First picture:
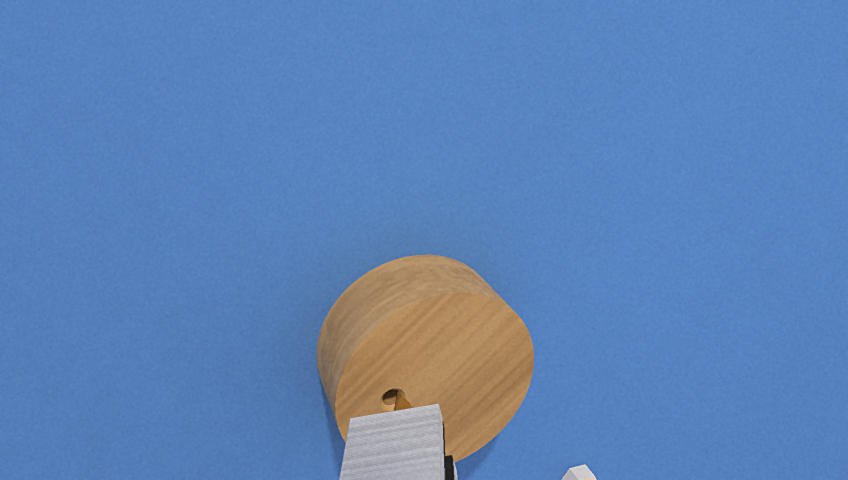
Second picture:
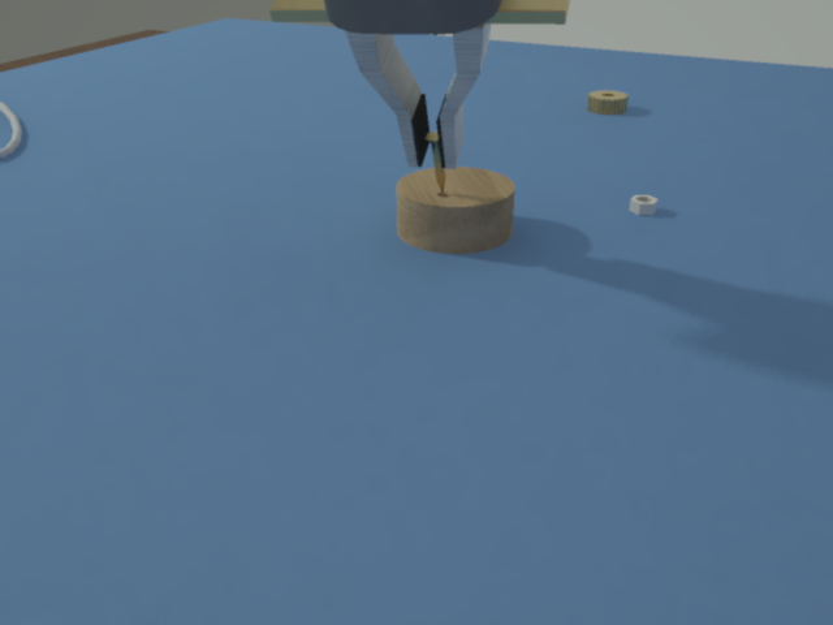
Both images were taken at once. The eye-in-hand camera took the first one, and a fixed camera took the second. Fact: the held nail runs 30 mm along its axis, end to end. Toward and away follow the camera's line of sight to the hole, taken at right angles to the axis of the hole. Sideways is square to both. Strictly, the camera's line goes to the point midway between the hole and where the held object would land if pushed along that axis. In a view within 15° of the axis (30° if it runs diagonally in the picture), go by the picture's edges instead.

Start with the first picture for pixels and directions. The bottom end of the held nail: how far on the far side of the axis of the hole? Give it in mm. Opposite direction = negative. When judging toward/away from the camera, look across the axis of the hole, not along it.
-1.1
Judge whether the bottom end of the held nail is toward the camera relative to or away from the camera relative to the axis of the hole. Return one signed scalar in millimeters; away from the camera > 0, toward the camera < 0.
-1.1
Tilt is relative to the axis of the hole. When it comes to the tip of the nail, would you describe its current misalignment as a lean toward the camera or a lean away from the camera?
Away
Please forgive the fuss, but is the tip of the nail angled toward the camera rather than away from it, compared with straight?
No
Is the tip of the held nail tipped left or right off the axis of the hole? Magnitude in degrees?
right, 7 degrees
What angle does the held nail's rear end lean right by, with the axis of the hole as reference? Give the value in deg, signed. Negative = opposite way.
-7
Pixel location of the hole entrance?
[392, 399]
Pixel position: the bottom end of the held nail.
[398, 393]
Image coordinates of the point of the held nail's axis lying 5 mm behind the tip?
[401, 404]
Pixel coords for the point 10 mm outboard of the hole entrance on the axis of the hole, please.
[404, 422]
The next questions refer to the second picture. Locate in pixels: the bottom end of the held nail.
[442, 192]
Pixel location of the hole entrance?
[444, 194]
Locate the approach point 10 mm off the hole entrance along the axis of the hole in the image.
[444, 175]
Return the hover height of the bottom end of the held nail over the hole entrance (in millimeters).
0.2 mm
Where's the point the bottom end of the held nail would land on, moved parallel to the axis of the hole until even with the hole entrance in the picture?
[442, 192]
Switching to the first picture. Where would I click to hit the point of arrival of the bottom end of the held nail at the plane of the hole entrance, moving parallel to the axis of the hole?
[398, 392]
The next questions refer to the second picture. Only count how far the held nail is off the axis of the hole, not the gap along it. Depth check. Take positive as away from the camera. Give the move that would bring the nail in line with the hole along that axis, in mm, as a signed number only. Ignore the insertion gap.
-2.3
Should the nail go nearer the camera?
Yes
